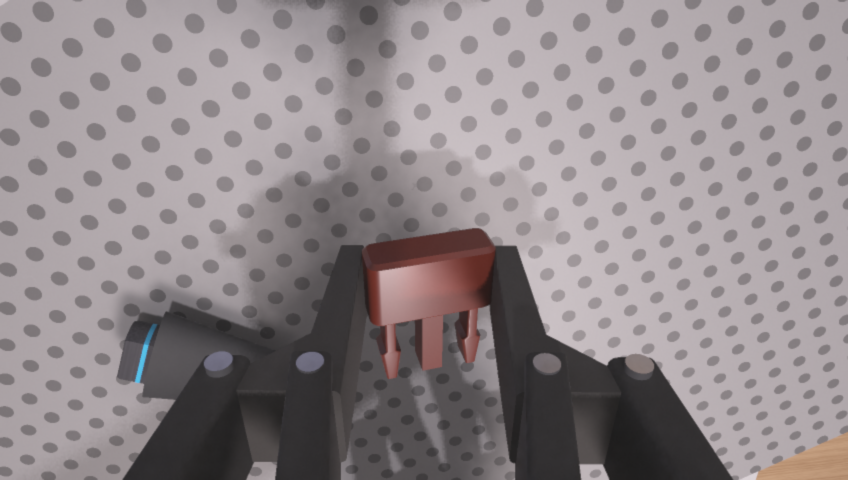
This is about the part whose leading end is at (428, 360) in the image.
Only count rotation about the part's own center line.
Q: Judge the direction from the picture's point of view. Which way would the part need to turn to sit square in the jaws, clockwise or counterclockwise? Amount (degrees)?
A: clockwise, 16°

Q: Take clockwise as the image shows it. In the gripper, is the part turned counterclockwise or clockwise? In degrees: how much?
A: counterclockwise, 16°

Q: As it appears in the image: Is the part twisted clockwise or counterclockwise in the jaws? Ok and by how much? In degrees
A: counterclockwise, 16°
